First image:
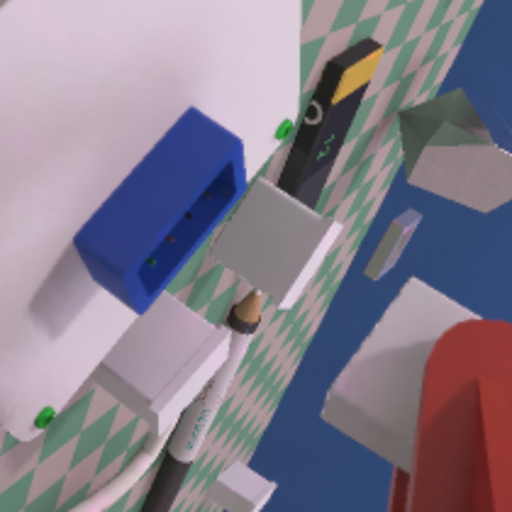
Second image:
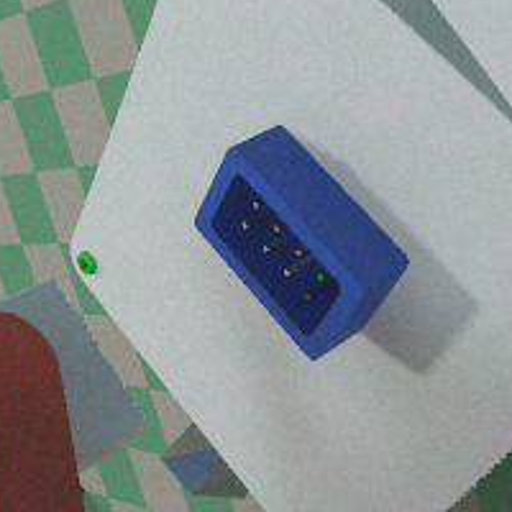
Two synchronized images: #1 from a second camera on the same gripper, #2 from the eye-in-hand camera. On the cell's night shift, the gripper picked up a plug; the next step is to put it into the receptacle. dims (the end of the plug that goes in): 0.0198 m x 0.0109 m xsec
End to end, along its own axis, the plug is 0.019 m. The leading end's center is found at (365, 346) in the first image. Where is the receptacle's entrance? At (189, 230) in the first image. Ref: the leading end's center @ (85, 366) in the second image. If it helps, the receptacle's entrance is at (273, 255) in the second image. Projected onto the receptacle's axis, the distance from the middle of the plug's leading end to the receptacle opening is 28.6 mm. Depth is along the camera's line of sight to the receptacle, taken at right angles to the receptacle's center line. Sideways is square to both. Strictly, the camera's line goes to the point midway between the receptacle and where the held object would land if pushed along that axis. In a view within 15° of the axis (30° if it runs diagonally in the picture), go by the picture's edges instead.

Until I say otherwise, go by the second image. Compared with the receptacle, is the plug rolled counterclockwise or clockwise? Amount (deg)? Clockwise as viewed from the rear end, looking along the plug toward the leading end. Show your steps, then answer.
Across its leading end, its midline runs from (39, 295) to (132, 439)
Matched to the receptacle, that would run from (36, 301) to (136, 434)
So it's rolled about 8° clockwise
So: clockwise, 8°

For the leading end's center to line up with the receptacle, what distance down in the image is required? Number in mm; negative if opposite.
-1.1

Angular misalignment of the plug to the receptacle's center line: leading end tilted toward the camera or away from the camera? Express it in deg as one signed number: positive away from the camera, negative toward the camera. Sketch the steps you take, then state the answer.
If it were straight, the plug would be seen about 63° from end-on
It's seen about 63° from end-on
Its rear end leans 63 - 63 = 0°
So: 0

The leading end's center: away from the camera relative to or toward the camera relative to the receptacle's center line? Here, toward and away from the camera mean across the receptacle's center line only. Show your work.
The second image: leading end at (85, 366), receptacle at (273, 255)
The first image: leading end at (365, 346), receptacle at (189, 230)
Let g be the gap along the axis, d the offset away from the second image's camera, and s the offset downward in the second image
s ≈ 1.1 mm
In the second image it looks 23.9 mm out along the axis: 0.79 g + 0.61 d = 23.9
In the first image it looks 26.5 mm out along the axis: 0.95 g - 0.25 d - 0.18 s = 26.5
Solving: g = 28.6 mm, d = 2.1 mm
So: away
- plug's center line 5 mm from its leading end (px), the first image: (399, 367)
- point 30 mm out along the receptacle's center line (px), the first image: (375, 355)
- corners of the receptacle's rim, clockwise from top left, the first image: (232, 157), (236, 193), (148, 299), (136, 270)
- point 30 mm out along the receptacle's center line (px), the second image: (78, 359)
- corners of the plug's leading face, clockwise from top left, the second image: (53, 273), (150, 422), (116, 454), (26, 314)
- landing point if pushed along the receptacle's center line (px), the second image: (268, 268)
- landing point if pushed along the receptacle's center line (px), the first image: (186, 225)

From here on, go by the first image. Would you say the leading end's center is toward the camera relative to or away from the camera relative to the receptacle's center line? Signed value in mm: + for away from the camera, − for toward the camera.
-2.3

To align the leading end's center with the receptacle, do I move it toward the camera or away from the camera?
away
